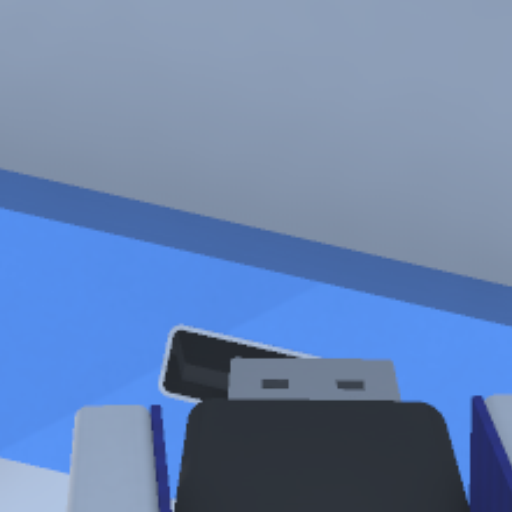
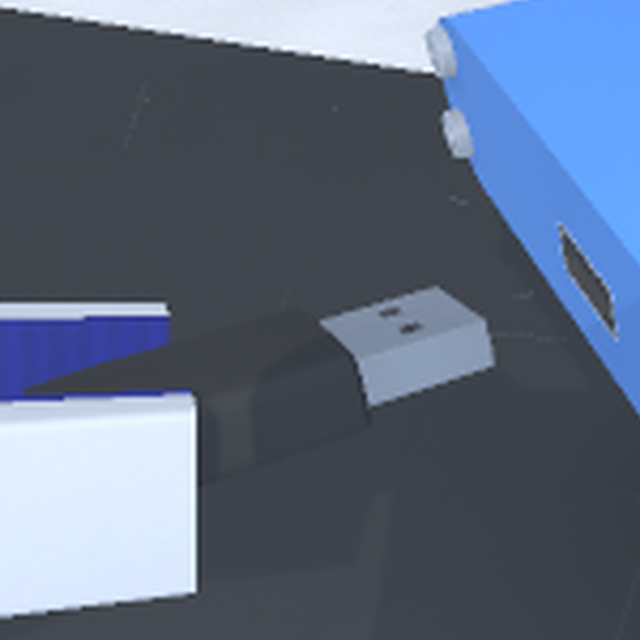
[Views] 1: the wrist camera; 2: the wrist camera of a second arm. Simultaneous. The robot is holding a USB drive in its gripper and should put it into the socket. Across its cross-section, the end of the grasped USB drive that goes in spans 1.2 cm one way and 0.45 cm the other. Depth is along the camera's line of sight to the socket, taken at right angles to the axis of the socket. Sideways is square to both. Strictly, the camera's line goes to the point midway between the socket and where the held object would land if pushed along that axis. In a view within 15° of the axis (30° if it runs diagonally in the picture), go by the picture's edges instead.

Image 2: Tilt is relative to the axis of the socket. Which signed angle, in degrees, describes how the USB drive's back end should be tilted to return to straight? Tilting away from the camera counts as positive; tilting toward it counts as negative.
+7.9°

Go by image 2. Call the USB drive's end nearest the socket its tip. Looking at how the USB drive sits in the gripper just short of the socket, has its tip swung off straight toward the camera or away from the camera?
Its tip has swung 7.9° away from the camera.

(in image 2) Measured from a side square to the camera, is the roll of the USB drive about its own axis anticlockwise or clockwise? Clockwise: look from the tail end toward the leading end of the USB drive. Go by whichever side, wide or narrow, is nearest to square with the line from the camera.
clockwise

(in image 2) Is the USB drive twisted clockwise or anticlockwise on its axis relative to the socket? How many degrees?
14.8° anticlockwise

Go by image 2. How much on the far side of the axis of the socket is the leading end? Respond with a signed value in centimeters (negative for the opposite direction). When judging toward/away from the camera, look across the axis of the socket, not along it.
+0.5

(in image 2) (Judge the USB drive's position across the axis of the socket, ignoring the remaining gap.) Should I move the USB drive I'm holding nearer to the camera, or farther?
I should move it nearer.
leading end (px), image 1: x=312, y=387
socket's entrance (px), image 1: x=244, y=377
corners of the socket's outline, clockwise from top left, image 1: x=174, y=327, x=326, y=363, x=313, y=426, x=161, y=390
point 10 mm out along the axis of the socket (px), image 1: x=257, y=415
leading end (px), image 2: x=466, y=324
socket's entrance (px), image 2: x=587, y=279
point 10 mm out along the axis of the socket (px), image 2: x=480, y=313
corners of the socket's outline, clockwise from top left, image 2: x=558, y=222, x=610, y=292, x=616, y=339, x=566, y=268
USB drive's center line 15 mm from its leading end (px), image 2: x=301, y=375
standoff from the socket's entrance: 1.1 cm
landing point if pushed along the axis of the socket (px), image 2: x=578, y=289
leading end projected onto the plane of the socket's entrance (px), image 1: x=293, y=347
